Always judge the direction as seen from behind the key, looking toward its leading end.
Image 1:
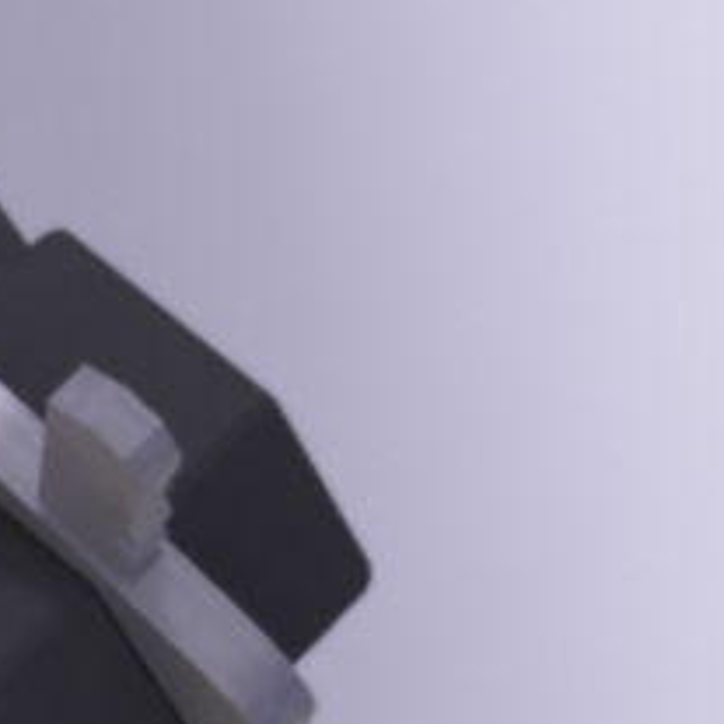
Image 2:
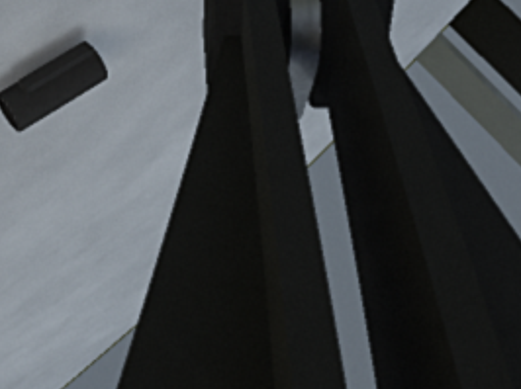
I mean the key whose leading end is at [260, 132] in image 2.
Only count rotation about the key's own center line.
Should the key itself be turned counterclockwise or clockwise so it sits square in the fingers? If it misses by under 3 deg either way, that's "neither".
neither
